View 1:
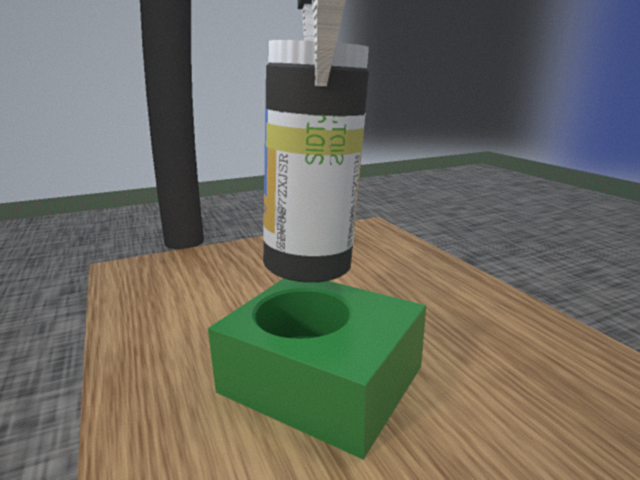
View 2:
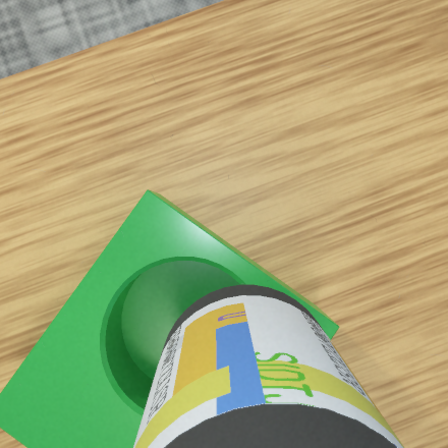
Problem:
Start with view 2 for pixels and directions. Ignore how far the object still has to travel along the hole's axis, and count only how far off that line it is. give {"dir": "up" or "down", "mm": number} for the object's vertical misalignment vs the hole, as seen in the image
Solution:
{"dir": "down", "mm": 5.1}
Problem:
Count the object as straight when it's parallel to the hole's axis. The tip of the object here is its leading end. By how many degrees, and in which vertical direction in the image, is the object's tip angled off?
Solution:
4° up
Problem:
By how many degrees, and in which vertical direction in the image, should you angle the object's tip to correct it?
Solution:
4° down
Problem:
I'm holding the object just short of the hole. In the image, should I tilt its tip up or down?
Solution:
Down
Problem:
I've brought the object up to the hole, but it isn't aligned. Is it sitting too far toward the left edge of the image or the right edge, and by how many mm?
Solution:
The right edge, 24.8 mm
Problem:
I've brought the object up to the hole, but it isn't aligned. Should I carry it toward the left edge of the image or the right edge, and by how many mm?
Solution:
The left edge, 24.8 mm
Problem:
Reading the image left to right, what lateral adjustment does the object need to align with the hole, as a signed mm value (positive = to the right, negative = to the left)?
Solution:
-24.8 mm
